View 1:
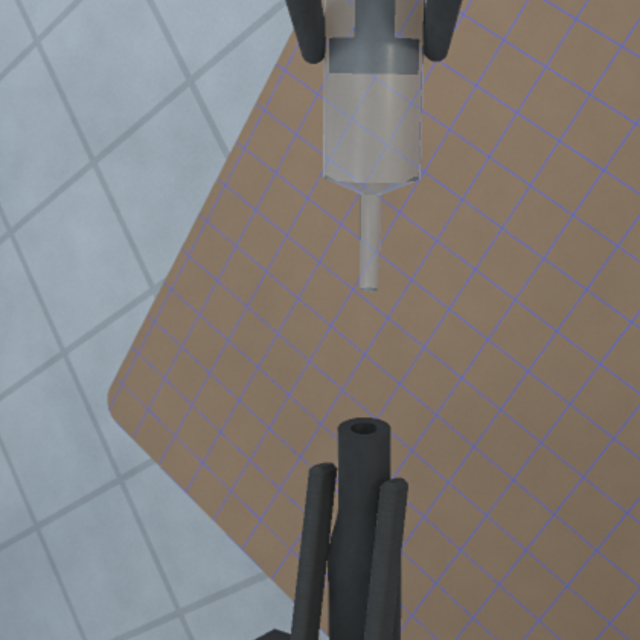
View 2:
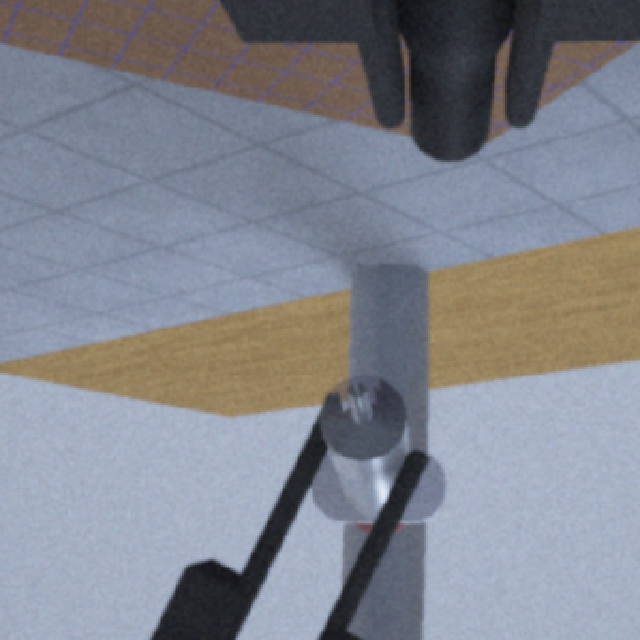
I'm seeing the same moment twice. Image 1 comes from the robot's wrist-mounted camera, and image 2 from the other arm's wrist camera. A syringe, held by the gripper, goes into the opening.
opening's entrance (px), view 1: (364, 428)
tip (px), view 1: (369, 289)
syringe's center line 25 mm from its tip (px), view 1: (372, 155)
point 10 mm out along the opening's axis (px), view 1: (364, 388)
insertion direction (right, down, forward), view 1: [0.01, 0.97, 0.24]
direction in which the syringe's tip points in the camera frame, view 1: [-0.02, 0.98, 0.19]
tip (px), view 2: (356, 389)
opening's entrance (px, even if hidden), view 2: (450, 127)
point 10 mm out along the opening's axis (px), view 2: (448, 160)
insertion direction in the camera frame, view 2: [-0.01, -0.34, -0.94]
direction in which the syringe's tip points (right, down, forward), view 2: [-0.02, -0.29, -0.96]
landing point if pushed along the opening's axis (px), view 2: (340, 295)
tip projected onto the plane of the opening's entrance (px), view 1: (369, 498)
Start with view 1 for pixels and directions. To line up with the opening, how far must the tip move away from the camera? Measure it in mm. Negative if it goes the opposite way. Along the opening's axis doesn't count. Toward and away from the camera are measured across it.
33.0
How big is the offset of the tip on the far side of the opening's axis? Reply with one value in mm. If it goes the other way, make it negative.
-33.0
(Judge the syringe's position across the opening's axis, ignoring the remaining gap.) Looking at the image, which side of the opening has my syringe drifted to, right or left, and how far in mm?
Right, 1.1 mm
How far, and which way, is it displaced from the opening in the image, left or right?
1.1 mm right
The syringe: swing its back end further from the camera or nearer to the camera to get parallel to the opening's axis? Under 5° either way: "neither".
neither
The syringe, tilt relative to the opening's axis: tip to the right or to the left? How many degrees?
left, 1°
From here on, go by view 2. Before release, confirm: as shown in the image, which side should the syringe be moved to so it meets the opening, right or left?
Right
